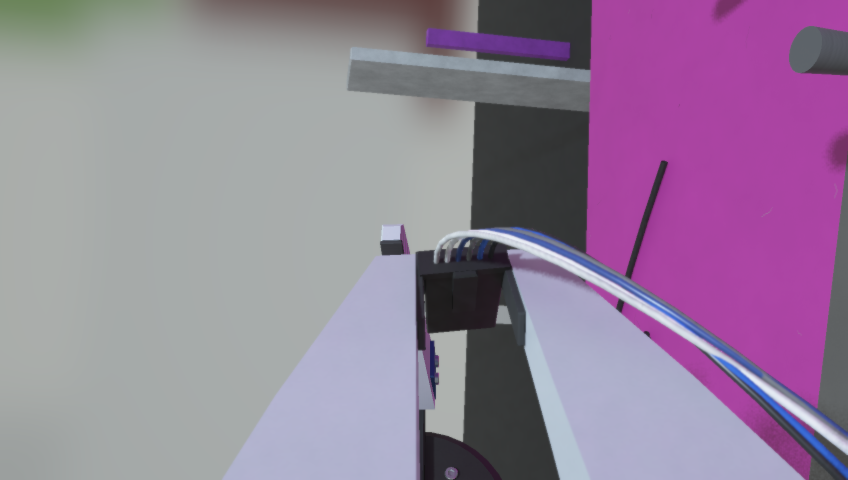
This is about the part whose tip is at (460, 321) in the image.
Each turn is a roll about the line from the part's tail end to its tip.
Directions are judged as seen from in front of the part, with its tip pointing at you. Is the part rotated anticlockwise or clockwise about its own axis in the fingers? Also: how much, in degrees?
3° clockwise
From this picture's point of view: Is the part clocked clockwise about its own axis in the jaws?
No
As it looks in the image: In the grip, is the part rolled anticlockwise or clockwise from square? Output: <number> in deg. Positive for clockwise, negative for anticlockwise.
-3
